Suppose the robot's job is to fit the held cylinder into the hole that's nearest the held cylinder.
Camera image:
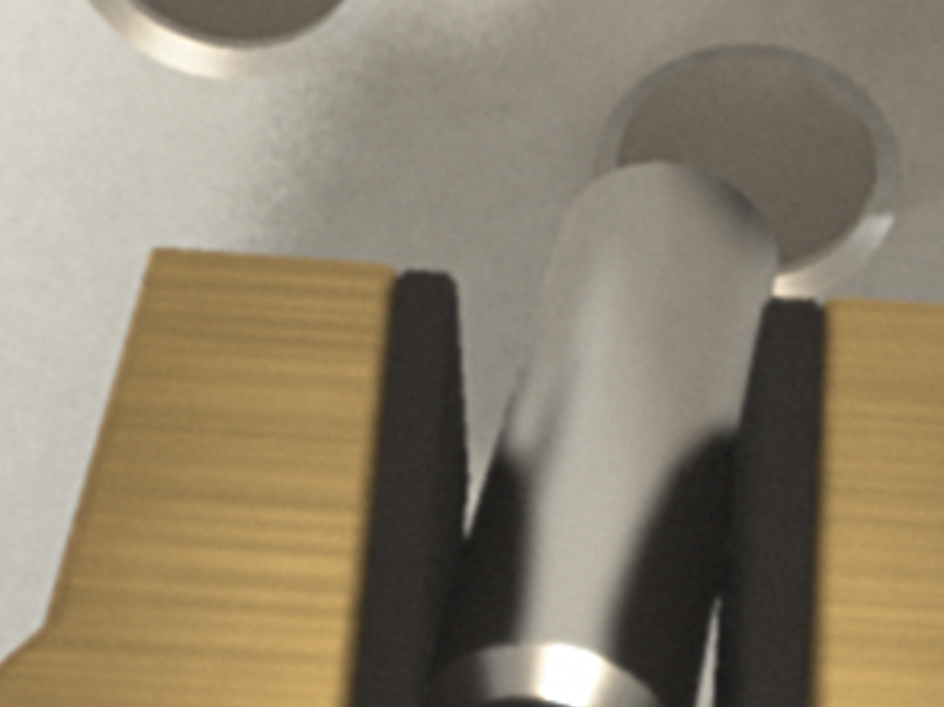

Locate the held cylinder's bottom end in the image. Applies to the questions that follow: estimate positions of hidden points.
[671, 243]

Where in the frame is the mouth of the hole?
[746, 180]

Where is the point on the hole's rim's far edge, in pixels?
[743, 289]

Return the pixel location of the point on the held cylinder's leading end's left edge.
[589, 236]

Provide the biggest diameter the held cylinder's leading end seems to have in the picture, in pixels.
165 px

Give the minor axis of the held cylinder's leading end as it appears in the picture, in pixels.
137 px

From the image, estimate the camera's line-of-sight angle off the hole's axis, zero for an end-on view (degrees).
32 deg

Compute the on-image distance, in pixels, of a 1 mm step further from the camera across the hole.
18.7

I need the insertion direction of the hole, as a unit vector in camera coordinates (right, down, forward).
[0.01, -0.62, 0.79]

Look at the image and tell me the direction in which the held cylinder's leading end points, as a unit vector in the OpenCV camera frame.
[0.12, -0.61, 0.78]

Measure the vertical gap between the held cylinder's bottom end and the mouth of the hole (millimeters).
2.9 mm

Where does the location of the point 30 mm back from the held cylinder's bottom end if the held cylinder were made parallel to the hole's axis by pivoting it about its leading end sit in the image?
[653, 692]

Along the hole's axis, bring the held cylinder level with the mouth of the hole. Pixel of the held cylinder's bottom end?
[672, 208]

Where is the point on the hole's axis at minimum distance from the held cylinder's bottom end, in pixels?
[746, 215]

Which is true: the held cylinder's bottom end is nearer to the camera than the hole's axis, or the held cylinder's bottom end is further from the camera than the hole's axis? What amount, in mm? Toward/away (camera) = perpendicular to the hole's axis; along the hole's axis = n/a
Further, 1.6 mm

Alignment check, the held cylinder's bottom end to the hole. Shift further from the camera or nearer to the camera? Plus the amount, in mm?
Nearer, 1.6 mm

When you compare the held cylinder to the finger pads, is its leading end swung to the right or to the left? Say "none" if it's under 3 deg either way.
Right

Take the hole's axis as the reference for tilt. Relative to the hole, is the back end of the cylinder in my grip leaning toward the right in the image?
No

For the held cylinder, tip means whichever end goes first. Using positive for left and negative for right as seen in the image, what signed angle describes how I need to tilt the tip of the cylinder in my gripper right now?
6°

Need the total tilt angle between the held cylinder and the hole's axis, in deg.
6 deg
